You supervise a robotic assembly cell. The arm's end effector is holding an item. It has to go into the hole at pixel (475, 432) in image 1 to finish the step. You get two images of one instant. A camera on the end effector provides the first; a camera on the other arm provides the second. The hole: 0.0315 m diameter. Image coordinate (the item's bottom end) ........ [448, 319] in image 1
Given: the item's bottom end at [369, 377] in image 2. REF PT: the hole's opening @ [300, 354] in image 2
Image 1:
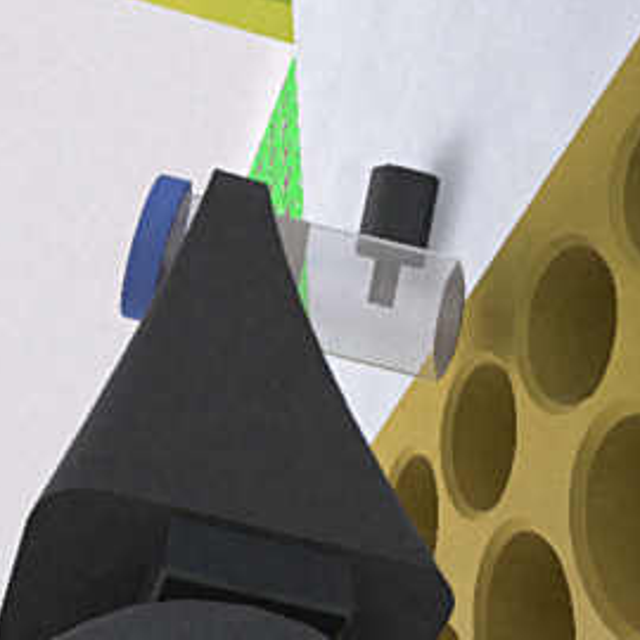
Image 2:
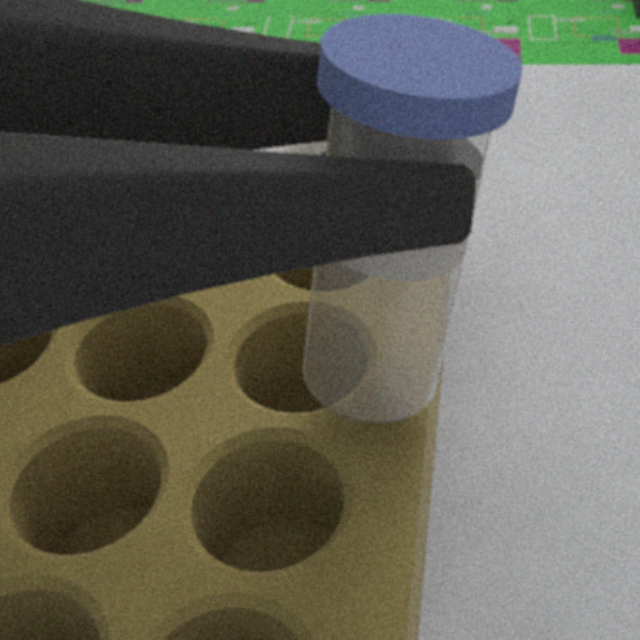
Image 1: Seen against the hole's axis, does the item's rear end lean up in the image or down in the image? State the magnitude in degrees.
Up, 1°
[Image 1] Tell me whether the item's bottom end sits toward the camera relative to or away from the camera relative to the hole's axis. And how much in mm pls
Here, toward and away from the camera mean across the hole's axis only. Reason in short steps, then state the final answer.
Image 1: tip at [448, 319], hole at [475, 432]
Image 2: tip at [369, 377], hole at [300, 354]
Let g be the gap along the axis, d the offset away from image 1's camera, and s the offset downward in image 1
s ≈ -22.8 mm
In image 1 it looks 8.4 mm out along the axis: 0.89 g + 0.46 d + 0.03 s = 8.4
In image 2 it looks 13.8 mm across the axis (right is positive): 0.84 d - 0.54 s = 13.8
Solving: g = 9.3 mm, d = 1.8 mm
Answer: Away, 1.8 mm
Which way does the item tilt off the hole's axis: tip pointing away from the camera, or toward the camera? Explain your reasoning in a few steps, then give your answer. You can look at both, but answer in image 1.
If it were straight, the item would be seen about 65° from end-on
It's seen about 77° from end-on
Its rear end leans 77 - 65 = 12° away from the camera, so its tip points toward the camera
Answer: Toward
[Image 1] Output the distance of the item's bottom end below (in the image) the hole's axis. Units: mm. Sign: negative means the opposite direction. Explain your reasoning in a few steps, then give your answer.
Tip at [448, 319], hole at [475, 432]
Gap along the axis ≈ 9.3 mm
Pushed straight in, it lands at [484, 328]
Its miss has a component of 103.8 px up in the image
Scale that way ≈ 4.56 px/mm
Offset = 103.8 / 4.56 = 22.8 mm
Answer: -22.8
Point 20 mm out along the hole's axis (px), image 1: [393, 414]
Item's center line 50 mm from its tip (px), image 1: [242, 268]
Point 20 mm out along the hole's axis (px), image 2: [291, 293]
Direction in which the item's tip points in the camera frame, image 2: [-0.12, 0.81, 0.58]
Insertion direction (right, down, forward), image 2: [0.04, 0.73, 0.68]
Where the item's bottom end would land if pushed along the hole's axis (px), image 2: [371, 405]
